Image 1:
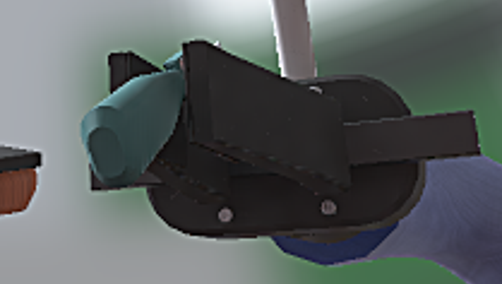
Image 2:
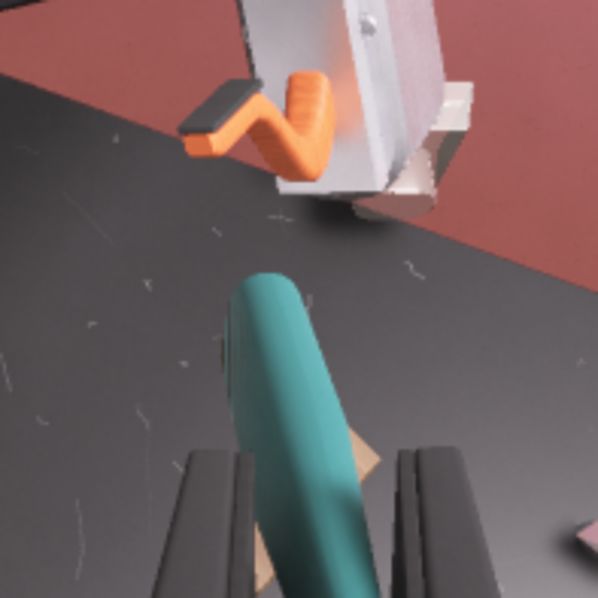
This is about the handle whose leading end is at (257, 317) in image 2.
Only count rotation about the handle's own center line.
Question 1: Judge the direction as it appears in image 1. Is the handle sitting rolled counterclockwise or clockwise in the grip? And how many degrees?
counterclockwise, 10 degrees
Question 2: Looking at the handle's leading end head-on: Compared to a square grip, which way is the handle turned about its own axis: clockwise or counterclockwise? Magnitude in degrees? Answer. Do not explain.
counterclockwise, 10 degrees
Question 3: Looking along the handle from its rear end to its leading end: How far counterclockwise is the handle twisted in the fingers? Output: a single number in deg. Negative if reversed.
-10
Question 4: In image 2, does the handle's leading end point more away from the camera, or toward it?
away
